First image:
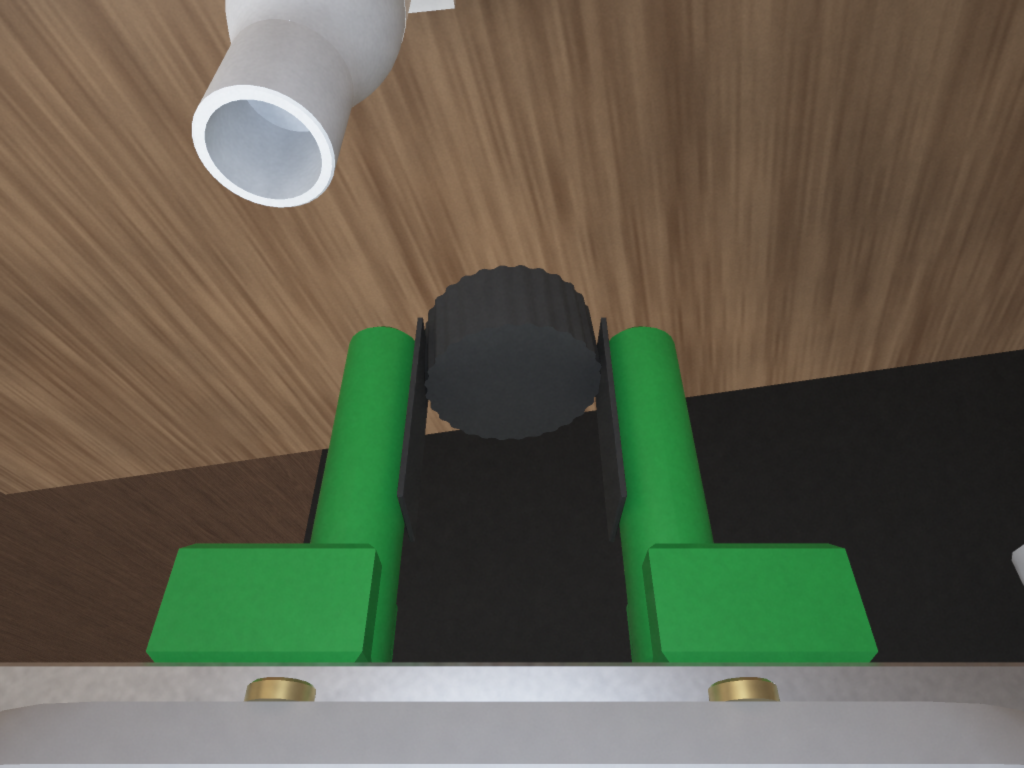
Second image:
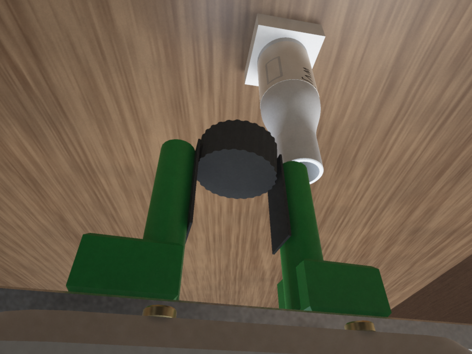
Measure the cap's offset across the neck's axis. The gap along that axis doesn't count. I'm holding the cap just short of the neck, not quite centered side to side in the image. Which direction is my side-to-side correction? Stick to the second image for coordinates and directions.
Rightward.
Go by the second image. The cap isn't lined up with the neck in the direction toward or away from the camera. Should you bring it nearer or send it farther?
Farther
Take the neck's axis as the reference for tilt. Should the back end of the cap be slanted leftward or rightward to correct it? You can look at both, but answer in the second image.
It should be slanted rightward.
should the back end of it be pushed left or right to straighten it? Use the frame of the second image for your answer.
right
